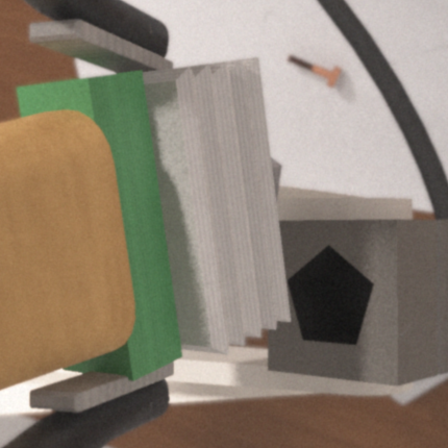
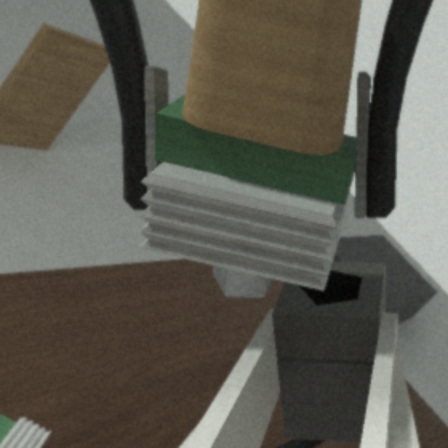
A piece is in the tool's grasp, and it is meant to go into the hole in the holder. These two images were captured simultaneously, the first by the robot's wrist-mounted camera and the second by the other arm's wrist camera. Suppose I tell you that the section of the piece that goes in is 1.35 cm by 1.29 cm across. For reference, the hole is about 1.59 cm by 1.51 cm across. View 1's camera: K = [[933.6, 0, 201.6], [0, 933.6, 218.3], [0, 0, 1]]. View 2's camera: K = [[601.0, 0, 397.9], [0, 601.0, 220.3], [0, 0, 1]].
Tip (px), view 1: (249, 180)
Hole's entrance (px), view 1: (328, 298)
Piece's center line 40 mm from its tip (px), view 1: (59, 237)
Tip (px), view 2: (243, 282)
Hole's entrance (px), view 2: (332, 286)
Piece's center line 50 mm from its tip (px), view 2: (274, 64)
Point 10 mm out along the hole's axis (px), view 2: (331, 251)
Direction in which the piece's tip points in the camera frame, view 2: [-0.23, 0.86, 0.45]
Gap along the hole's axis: 7.1 mm
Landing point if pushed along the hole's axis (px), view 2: (247, 308)
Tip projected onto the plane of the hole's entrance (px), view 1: (276, 181)

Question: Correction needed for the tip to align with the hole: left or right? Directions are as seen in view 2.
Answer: Right

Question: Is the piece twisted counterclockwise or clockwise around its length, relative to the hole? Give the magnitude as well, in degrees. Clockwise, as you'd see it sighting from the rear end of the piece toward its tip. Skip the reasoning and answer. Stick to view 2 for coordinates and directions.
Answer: Clockwise, 1°

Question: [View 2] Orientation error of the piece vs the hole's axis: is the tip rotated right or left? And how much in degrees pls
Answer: Left, 12°

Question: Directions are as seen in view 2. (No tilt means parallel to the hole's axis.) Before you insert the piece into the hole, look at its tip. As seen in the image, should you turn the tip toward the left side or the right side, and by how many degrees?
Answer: The right side, 12 degrees

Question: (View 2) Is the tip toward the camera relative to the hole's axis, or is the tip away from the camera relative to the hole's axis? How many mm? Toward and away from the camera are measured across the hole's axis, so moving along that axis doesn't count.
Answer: Toward, 5.0 mm

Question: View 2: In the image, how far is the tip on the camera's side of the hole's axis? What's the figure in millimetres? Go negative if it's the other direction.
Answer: 5.0

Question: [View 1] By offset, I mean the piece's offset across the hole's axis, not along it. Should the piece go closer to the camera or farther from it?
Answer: Closer

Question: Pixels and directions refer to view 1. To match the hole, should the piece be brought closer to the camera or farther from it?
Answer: Closer

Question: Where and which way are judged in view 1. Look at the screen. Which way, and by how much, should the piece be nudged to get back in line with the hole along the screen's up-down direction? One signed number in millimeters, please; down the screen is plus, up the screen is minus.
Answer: +18.5 mm

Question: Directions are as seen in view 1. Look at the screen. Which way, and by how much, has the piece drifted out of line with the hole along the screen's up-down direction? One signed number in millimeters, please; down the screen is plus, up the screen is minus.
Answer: -18.5 mm
